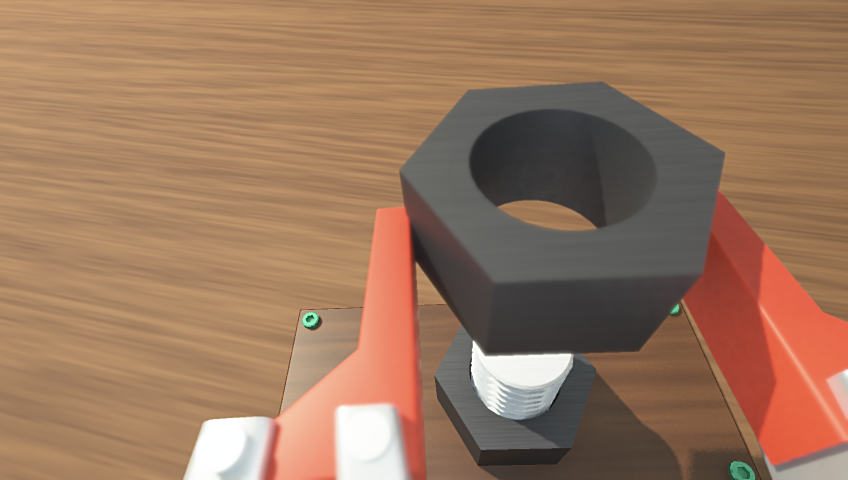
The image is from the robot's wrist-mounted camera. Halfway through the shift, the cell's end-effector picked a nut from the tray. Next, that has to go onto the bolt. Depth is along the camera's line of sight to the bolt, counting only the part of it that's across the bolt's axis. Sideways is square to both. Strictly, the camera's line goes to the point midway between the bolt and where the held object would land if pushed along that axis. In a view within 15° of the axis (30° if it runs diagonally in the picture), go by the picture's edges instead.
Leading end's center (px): (537, 250)
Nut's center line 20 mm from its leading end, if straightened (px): (558, 163)
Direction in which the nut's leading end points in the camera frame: [0.06, 0.63, 0.78]
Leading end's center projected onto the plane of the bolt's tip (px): (516, 334)

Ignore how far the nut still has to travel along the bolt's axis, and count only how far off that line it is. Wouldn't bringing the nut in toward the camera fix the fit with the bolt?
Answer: Yes

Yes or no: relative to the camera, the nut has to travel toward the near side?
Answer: Yes
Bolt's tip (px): (523, 339)
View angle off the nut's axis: 38°
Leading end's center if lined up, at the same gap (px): (547, 256)

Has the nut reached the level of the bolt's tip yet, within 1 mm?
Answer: No
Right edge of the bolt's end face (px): (570, 354)
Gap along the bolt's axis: 33.2 mm
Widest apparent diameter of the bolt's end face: 96 px
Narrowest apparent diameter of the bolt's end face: 82 px
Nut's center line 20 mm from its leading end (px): (558, 163)
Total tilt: 0°
